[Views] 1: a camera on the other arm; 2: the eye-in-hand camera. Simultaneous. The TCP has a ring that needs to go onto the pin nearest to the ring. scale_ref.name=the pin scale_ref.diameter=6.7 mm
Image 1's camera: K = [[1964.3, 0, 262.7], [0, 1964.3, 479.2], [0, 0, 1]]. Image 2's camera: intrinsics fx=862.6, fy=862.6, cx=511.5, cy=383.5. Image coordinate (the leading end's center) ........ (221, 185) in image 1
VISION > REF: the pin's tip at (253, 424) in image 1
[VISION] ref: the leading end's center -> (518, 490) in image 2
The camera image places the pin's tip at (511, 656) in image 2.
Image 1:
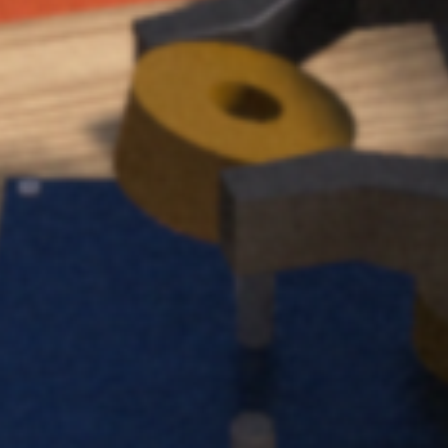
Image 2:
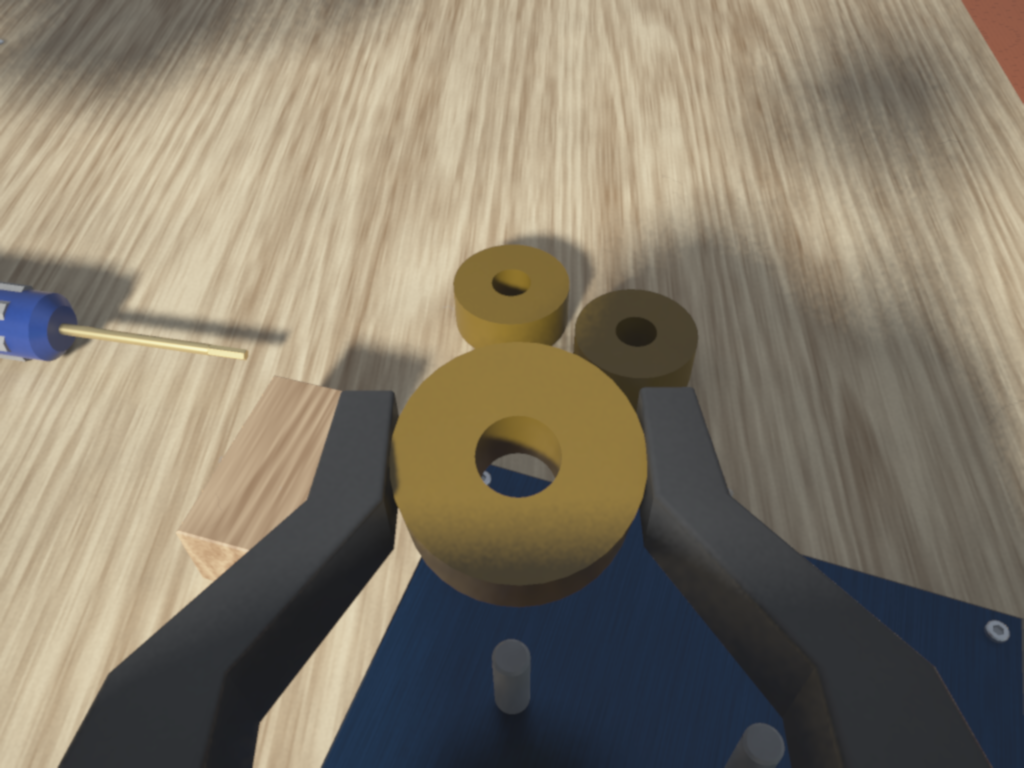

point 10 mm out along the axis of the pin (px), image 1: (253, 376)
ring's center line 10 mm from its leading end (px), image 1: (239, 123)
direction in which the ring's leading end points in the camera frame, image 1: [-0.25, 0.75, 0.61]
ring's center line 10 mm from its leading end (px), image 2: (518, 465)
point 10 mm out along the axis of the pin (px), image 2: (510, 631)
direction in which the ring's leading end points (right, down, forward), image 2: [0.00, 0.42, 0.91]
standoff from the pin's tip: 4.56 cm
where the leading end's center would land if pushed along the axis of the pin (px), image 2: (519, 633)
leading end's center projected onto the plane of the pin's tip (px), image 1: (224, 424)

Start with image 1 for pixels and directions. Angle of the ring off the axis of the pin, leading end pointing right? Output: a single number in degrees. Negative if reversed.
-14.3

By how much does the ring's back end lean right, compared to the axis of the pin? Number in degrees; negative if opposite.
14.3

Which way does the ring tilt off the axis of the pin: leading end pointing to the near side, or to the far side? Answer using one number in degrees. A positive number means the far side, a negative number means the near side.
-5.4

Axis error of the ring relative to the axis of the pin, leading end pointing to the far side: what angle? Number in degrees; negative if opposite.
-5.4

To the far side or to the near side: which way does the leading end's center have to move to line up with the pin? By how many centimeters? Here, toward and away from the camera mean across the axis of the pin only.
near side, 0.01 cm

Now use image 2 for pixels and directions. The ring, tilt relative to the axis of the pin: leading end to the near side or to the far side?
far side

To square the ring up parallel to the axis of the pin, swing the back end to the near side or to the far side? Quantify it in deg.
far side, 15.2°
